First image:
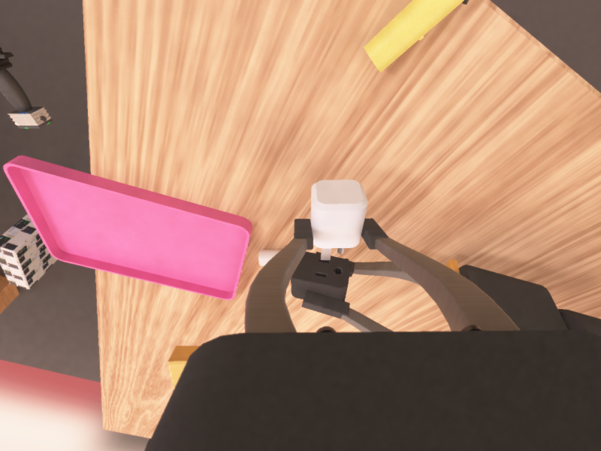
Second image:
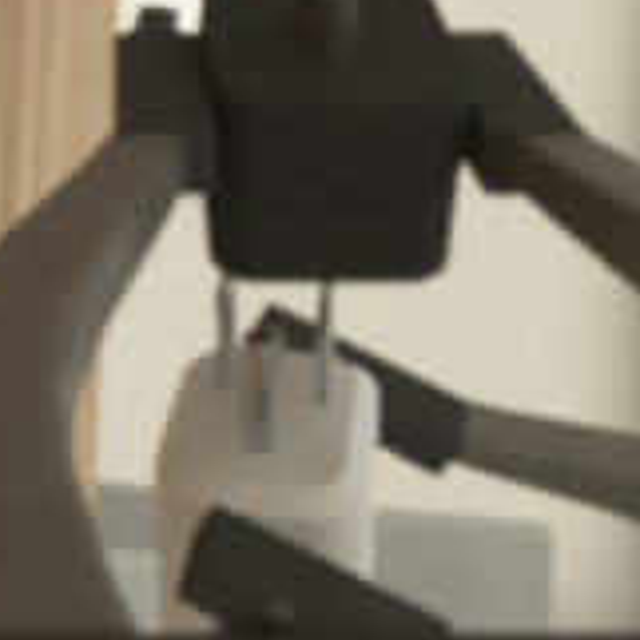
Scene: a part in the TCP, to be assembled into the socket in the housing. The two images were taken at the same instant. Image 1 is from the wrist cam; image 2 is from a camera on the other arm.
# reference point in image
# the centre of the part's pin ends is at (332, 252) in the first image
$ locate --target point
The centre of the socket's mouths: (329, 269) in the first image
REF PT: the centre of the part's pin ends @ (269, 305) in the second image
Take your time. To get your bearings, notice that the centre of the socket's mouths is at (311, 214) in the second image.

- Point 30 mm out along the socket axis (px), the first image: (333, 239)
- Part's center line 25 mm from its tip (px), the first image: (335, 226)
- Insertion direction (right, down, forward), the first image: [0.01, 0.74, 0.68]
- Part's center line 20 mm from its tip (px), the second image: (268, 429)
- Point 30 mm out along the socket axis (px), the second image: (296, 410)
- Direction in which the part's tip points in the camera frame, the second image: [-0.05, -0.88, -0.47]
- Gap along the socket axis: 13.3 mm
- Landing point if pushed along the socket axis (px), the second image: (274, 214)
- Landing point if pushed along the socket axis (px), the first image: (330, 264)
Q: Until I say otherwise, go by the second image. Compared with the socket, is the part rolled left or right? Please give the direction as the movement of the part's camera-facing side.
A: Left
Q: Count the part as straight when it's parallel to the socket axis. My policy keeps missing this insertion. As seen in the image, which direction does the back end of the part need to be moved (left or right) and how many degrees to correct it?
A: Left, 3 degrees
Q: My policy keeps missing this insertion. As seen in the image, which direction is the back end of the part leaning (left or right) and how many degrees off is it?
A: Right, 3 degrees
